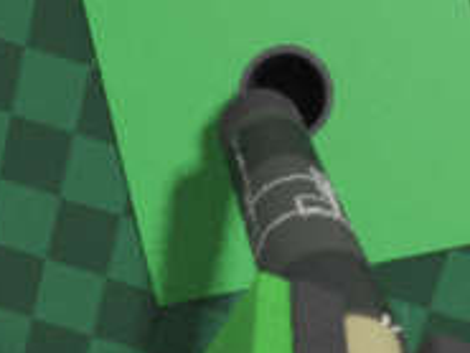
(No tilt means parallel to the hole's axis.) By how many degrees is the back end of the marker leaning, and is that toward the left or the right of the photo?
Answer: 11°, toward the right.

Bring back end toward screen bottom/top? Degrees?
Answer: Toward screen top, 17°

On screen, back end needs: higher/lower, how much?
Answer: Higher, 17°

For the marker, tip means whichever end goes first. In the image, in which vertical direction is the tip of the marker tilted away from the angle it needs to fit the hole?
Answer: Up

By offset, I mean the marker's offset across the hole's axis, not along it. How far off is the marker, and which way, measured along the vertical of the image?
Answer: 6.4 mm toward the bottom

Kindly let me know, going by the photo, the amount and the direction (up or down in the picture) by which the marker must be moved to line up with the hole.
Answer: Up, 6.4 mm

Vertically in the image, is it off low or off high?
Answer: Low

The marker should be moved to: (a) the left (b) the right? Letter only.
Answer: b
